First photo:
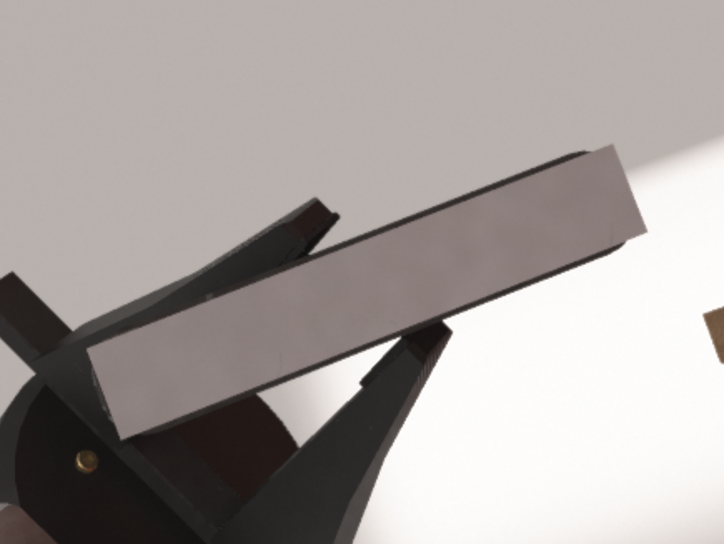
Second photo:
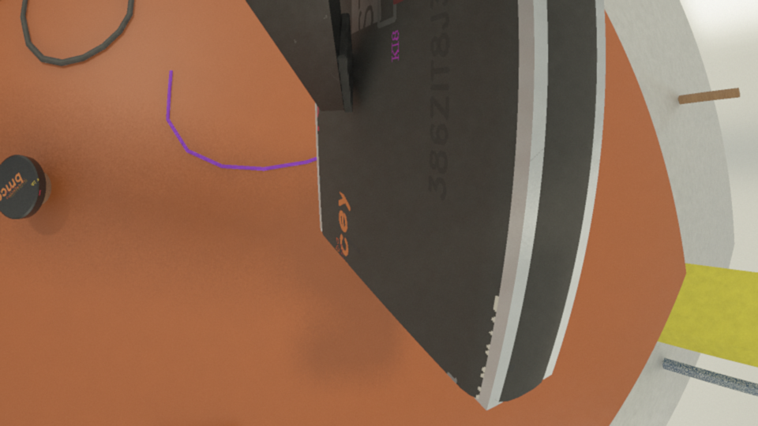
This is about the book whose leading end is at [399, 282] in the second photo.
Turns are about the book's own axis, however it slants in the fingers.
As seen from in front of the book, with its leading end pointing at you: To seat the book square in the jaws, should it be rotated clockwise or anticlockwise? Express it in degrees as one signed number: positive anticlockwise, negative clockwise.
24
